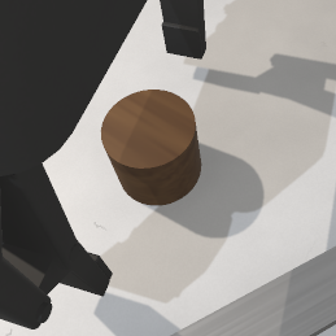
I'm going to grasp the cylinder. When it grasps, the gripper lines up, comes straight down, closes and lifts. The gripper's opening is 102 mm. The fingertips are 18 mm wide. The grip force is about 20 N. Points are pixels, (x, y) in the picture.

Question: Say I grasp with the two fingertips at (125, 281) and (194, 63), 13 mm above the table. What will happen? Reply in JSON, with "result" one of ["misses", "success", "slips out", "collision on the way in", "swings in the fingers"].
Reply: {"result": "success"}
